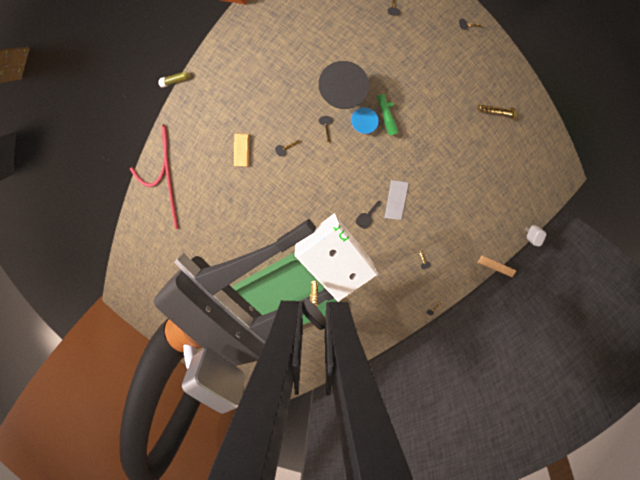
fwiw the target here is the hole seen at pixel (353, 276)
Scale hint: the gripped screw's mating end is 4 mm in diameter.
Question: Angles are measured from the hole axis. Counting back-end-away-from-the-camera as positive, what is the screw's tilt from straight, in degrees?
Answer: -5.1 degrees
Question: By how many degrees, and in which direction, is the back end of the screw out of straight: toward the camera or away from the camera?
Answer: 5.1°, toward the camera
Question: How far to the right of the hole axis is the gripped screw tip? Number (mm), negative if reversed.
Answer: -22.4
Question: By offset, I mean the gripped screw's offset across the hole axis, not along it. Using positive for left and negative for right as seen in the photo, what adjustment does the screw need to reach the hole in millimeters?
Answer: -22.4 mm
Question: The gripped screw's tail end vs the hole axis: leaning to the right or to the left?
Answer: left
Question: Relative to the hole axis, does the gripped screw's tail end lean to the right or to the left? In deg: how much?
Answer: 1.9° left
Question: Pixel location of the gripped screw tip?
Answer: (314, 283)
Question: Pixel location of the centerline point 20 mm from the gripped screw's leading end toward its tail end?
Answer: (314, 302)
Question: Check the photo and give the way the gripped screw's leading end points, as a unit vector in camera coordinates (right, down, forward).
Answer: [-0.01, -0.30, 0.95]
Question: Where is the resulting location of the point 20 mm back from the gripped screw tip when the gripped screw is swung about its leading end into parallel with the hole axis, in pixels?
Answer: (316, 304)
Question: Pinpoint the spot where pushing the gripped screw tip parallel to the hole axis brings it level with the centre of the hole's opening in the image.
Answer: (314, 281)
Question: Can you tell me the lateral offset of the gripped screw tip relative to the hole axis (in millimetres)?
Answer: 22.5
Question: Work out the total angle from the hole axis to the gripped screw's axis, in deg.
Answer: 5.4
